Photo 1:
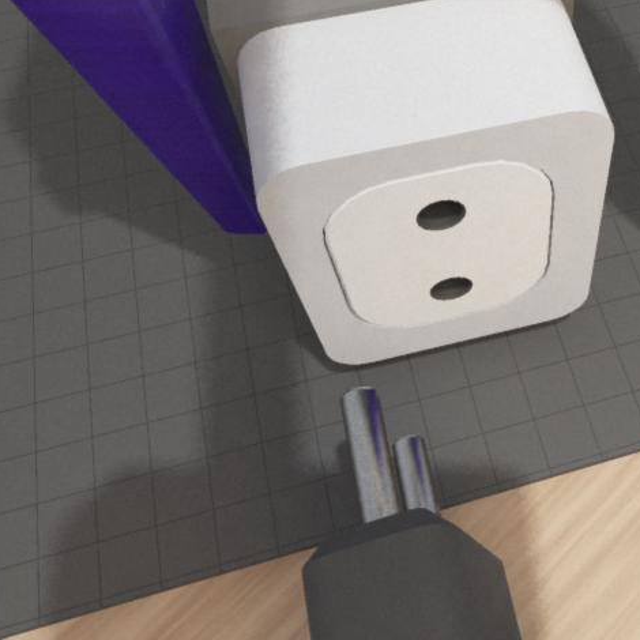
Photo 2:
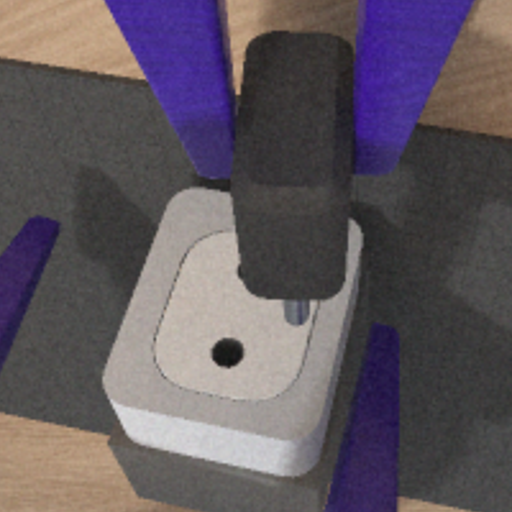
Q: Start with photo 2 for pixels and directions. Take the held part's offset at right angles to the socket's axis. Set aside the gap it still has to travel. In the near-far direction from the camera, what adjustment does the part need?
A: Move it farther from the camera.
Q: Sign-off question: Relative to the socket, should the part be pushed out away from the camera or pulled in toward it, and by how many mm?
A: Out away from the camera, 4 mm
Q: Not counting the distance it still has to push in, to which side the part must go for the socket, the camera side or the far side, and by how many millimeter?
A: To the far side, 4 mm.
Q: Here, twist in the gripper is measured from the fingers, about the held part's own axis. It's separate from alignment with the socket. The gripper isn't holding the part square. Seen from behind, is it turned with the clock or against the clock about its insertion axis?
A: It's turned with the clock.
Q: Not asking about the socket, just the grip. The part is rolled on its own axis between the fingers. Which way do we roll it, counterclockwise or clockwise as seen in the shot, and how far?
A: Counterclockwise, 4°
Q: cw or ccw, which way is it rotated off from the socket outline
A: ccw
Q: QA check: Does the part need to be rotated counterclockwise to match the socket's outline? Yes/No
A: No
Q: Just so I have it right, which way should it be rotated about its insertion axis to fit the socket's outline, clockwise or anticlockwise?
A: Clockwise
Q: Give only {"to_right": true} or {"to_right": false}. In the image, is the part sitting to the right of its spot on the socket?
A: {"to_right": true}
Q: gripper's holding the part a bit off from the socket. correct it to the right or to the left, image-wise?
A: to the left
